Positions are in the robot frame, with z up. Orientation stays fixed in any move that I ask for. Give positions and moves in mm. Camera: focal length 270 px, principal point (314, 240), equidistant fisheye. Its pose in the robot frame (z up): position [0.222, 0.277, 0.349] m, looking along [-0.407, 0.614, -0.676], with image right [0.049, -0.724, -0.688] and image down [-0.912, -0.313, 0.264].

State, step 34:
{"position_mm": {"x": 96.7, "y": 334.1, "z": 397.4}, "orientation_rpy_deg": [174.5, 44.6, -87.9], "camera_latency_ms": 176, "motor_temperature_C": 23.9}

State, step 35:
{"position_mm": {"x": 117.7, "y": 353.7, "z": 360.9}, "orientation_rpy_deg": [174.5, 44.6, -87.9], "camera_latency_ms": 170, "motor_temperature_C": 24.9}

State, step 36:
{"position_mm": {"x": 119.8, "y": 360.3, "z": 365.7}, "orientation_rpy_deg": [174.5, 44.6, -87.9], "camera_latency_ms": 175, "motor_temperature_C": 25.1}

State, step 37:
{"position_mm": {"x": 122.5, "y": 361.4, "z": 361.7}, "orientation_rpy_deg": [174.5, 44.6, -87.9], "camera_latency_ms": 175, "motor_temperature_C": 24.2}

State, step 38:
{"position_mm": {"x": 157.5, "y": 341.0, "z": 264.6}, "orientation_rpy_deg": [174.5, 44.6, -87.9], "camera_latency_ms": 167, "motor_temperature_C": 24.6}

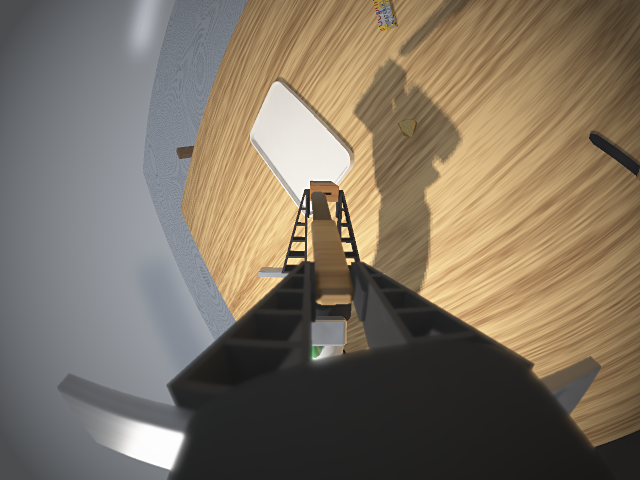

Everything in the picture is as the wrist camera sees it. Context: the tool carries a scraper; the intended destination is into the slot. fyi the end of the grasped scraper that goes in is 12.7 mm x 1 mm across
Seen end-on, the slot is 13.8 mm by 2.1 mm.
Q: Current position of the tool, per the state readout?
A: {"x": 157.5, "y": 341.0, "z": 264.6}
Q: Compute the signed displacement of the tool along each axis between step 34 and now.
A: {"x": 60.8, "y": 6.9, "z": -132.8}
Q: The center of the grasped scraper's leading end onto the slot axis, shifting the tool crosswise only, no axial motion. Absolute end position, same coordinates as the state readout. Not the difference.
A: {"x": 155.0, "y": 335.7, "z": 259.9}
